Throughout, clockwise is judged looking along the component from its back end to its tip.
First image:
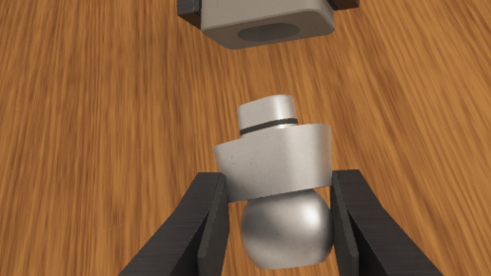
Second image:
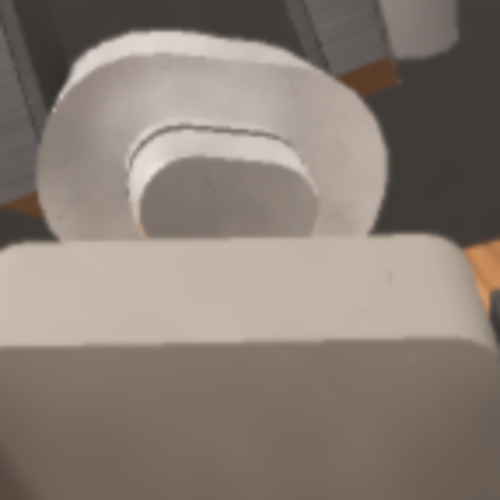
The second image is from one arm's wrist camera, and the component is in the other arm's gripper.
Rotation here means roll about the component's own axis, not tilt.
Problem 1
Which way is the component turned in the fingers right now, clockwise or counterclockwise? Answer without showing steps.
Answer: counterclockwise

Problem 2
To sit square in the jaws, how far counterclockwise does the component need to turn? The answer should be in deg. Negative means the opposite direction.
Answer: -30.3
